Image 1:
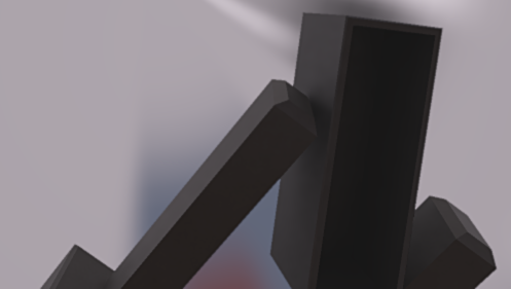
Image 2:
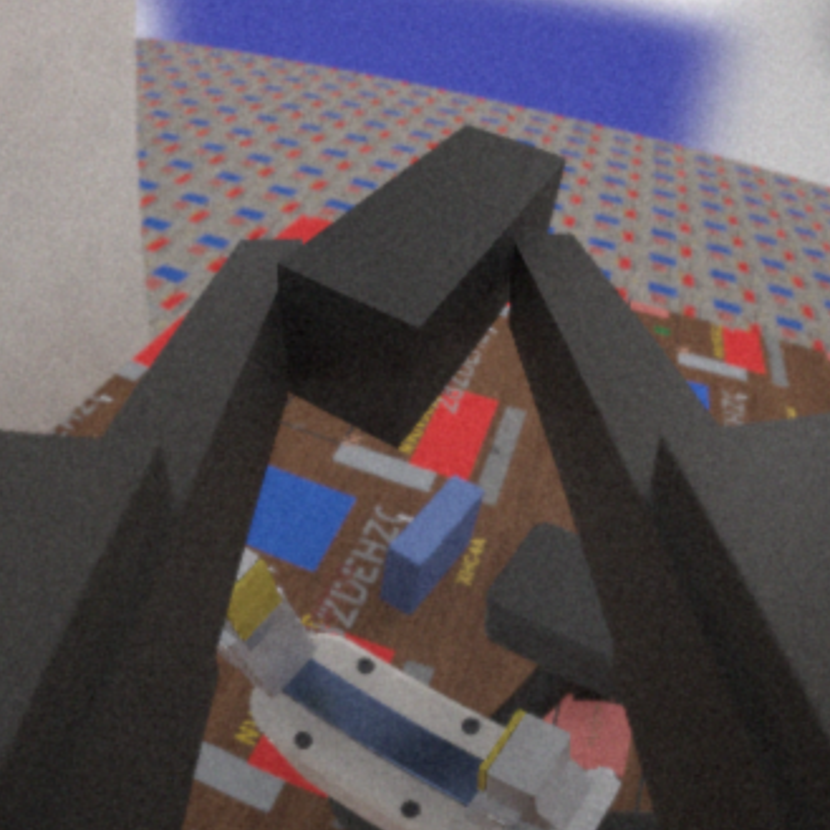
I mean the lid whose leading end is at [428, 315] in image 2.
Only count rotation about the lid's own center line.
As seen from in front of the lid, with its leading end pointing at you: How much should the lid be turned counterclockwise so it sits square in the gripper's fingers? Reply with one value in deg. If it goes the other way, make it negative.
-30
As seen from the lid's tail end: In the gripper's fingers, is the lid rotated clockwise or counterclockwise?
Clockwise
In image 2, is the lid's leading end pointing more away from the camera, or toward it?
Away
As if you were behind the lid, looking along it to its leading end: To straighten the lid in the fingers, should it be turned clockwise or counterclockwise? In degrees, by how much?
Counterclockwise, 30 deg
